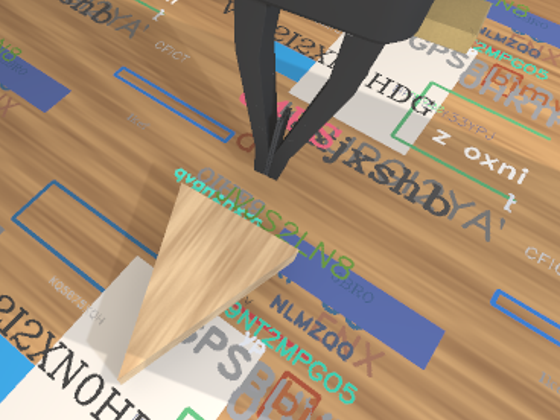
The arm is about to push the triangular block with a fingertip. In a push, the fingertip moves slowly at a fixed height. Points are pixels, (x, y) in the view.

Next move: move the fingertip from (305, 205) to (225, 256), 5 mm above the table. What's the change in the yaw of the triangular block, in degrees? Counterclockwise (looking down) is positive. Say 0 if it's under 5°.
0
